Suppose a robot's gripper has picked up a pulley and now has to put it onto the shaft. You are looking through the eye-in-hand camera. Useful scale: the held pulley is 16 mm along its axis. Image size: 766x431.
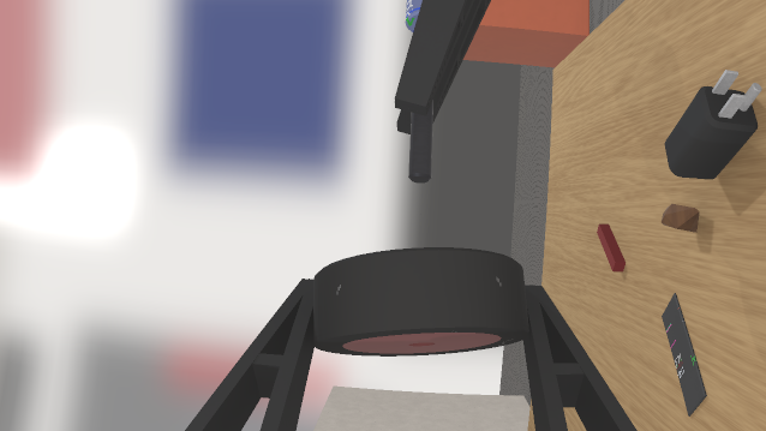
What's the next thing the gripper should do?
Swing the pulley's rear end 5° left, pivoting on its leading end. Move the pulley 1.2 mm to the far side. Then slide it straight on.
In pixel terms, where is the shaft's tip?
x=419, y=179
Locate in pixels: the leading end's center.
x=418, y=276
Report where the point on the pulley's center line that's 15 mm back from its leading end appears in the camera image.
x=421, y=340
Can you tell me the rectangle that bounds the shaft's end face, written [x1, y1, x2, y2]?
[410, 176, 428, 183]
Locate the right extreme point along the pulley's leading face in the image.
x=520, y=270
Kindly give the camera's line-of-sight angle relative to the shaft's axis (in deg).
67°
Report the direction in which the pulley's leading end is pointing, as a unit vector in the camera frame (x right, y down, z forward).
[-0.06, -0.92, 0.38]
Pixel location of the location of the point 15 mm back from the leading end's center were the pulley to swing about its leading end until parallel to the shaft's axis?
x=416, y=340
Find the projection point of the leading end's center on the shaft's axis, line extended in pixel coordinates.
x=416, y=277
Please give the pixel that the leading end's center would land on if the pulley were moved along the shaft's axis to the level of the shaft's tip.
x=421, y=177
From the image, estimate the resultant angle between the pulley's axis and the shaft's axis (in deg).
5°
